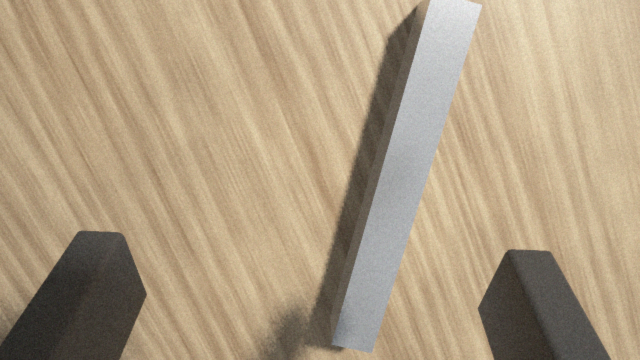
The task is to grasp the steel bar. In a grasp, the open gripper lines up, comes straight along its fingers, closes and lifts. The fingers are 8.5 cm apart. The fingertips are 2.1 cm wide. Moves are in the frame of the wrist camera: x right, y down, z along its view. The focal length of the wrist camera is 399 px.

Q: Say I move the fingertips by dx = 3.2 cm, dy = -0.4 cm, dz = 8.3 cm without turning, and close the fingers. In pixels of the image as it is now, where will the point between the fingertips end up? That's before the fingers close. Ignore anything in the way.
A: (388, 221)

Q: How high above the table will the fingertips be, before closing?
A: 1.2 cm

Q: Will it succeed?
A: Yes

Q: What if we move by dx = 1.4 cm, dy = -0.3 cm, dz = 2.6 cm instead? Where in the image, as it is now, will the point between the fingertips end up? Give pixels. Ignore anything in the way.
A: (361, 244)

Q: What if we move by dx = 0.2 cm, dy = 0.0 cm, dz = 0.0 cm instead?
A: (320, 273)

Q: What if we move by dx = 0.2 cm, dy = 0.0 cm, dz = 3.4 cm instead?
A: (322, 248)

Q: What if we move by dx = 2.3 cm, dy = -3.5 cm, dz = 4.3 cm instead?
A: (381, 144)

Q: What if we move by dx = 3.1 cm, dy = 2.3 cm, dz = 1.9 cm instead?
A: (421, 337)

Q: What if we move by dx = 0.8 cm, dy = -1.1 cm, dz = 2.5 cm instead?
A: (340, 218)

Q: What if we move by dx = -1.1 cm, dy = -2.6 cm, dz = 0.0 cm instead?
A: (269, 163)
